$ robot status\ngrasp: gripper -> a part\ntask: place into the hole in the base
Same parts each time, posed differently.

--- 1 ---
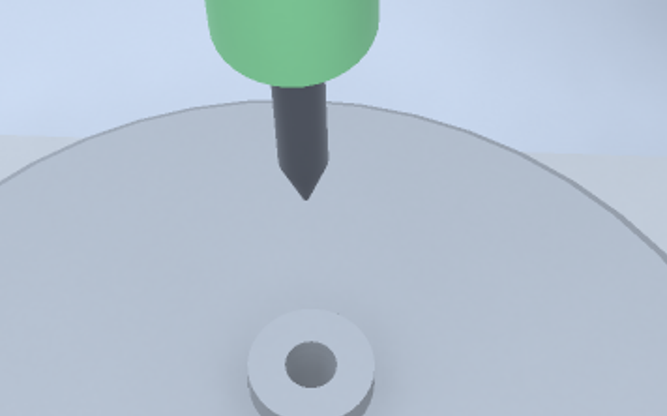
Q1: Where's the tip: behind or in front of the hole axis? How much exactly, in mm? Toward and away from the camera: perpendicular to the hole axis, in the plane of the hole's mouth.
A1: Behind, 6.3 mm
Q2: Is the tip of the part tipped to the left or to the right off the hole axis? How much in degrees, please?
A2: Right, 1 degree
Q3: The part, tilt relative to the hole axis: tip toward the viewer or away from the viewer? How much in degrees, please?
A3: Away, 5 degrees
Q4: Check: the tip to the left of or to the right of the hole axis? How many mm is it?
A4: Left, 0.2 mm
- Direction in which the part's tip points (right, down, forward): [0.05, 0.59, 0.81]

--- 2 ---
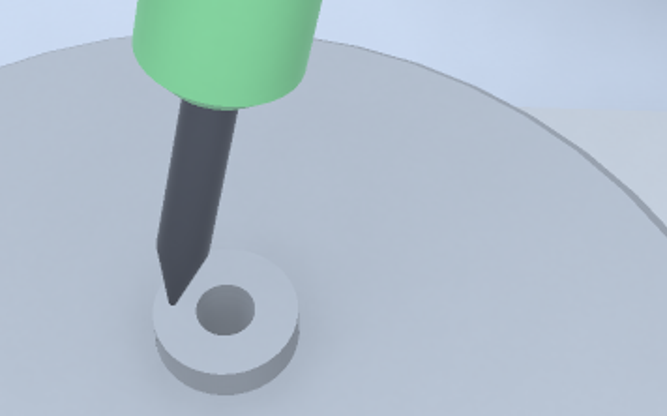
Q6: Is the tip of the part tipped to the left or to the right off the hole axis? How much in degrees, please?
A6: Left, 12 degrees
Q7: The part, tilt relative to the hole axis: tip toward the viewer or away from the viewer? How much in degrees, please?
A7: Toward, 9 degrees
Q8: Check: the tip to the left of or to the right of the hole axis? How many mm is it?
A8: Left, 4.5 mm
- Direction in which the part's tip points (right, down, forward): [-0.17, 0.79, 0.59]

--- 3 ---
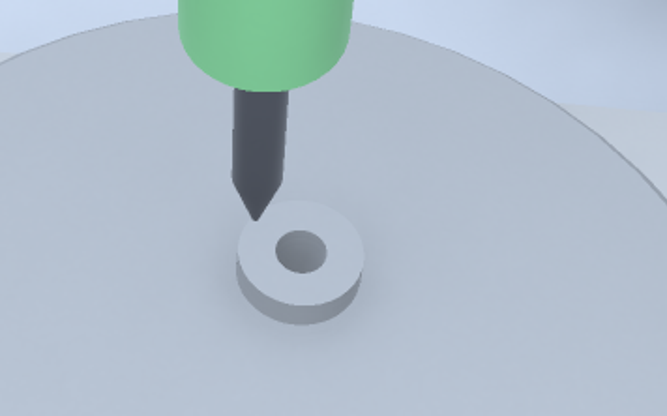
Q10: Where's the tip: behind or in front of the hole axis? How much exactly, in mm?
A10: In front, 5.7 mm
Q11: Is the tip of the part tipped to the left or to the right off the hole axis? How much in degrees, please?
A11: Right, 2 degrees
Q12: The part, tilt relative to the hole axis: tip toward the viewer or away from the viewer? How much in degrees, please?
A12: Away, 3 degrees
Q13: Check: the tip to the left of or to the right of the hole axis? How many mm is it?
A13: Left, 4.8 mm
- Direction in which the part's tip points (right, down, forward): [-0.04, 0.63, 0.77]

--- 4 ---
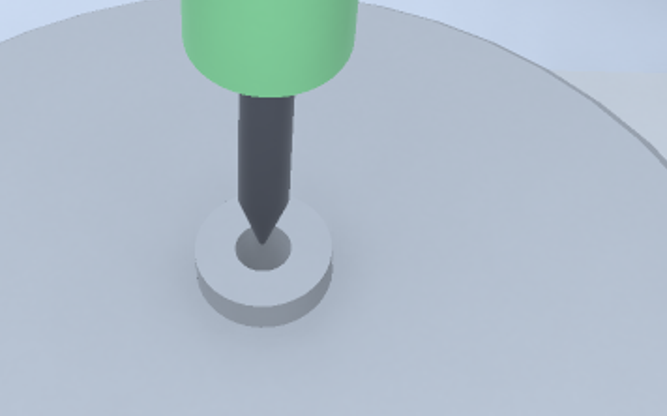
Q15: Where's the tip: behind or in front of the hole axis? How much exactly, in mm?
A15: In front, 1.2 mm
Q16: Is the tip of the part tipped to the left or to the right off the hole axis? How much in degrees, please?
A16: Left, 3 degrees
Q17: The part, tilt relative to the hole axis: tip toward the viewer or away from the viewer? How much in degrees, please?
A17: 0 degrees
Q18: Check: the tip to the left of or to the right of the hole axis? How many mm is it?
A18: Left, 0.1 mm
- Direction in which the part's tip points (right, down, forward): [-0.03, 0.68, 0.73]

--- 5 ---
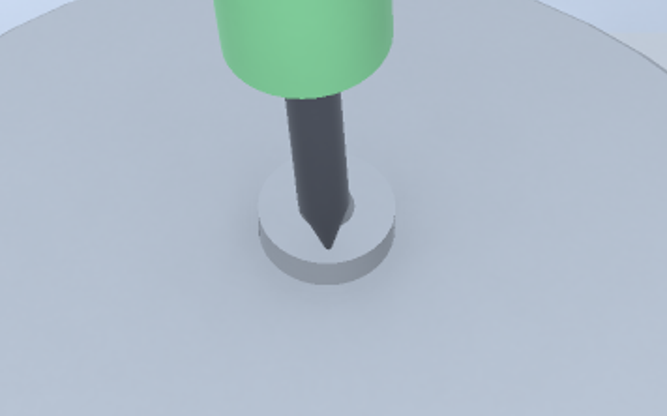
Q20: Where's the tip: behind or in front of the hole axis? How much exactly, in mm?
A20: In front, 4.7 mm
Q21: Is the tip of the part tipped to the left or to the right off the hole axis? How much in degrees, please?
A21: Right, 4 degrees
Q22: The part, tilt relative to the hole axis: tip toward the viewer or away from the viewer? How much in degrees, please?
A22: Toward, 1 degree
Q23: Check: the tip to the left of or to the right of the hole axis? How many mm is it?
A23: Right, 0.2 mm
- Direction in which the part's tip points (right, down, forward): [0.08, 0.69, 0.72]

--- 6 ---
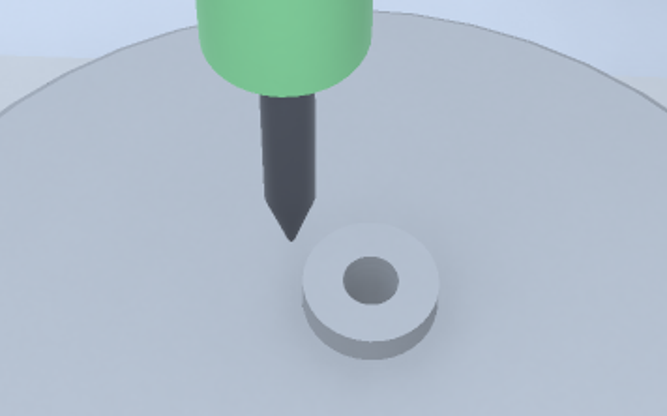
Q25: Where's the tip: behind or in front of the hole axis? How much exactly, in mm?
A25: Behind, 0.8 mm
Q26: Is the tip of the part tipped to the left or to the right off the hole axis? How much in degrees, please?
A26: 0 degrees
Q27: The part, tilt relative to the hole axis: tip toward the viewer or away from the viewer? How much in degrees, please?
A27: Toward, 3 degrees
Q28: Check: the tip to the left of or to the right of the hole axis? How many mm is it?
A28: Left, 7.4 mm
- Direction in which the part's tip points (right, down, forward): [0.02, 0.67, 0.74]
